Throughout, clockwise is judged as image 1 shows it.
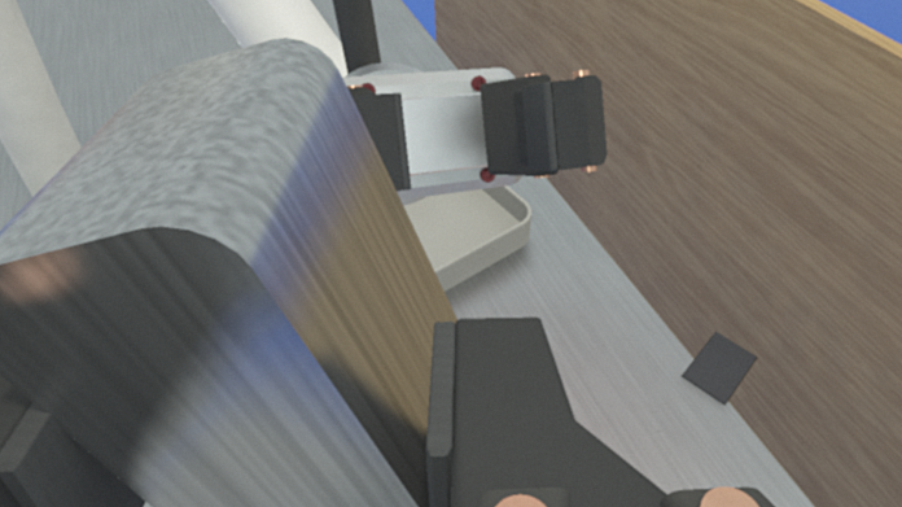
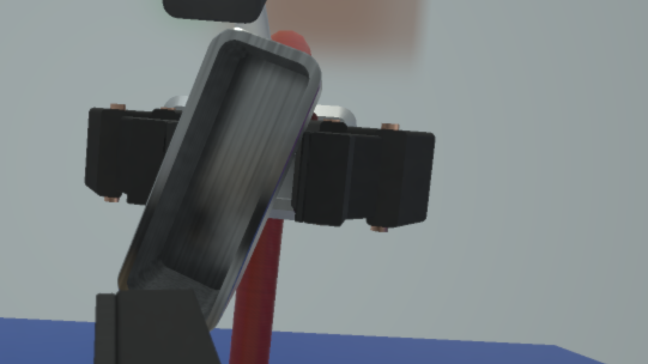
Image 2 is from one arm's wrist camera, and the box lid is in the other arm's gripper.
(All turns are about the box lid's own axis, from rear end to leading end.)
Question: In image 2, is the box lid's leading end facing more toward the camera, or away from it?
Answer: Toward
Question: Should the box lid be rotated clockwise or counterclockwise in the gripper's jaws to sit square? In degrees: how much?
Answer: 18° clockwise
